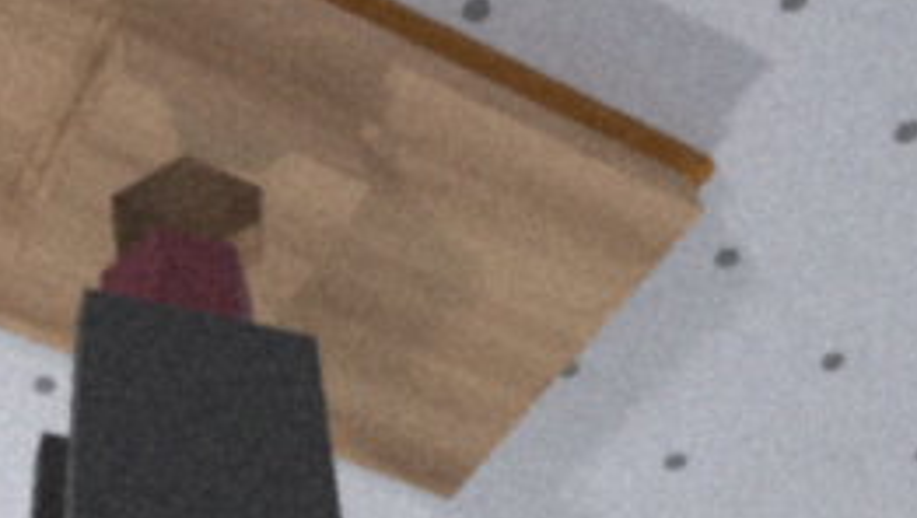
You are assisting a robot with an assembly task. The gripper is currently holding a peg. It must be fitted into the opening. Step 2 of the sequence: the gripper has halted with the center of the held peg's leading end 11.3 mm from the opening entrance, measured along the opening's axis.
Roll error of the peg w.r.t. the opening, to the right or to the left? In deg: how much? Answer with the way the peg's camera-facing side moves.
11.9° left
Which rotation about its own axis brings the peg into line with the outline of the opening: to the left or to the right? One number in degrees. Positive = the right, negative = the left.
11.9
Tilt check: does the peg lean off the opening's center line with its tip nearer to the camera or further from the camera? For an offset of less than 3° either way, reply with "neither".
neither
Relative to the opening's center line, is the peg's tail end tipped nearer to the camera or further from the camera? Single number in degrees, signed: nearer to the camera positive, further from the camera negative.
0.0
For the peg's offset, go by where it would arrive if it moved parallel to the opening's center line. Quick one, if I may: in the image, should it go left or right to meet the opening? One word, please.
right
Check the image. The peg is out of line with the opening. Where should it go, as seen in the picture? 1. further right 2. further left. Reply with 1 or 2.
1
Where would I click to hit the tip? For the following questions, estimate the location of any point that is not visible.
[177, 290]
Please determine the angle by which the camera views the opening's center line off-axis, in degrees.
34.2
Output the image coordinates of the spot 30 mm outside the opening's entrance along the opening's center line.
[195, 400]
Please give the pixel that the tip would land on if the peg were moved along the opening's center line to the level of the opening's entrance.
[175, 231]
